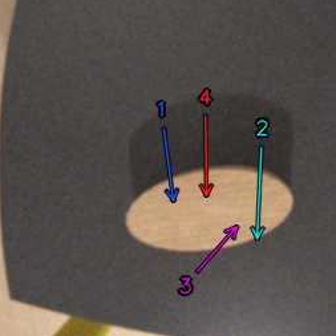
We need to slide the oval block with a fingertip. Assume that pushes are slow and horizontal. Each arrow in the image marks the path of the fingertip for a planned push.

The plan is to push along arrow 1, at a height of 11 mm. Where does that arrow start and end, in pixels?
From (163, 128) to (173, 200)

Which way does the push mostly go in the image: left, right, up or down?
down

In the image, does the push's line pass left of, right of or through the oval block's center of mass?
Left of it

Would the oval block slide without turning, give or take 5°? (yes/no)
no
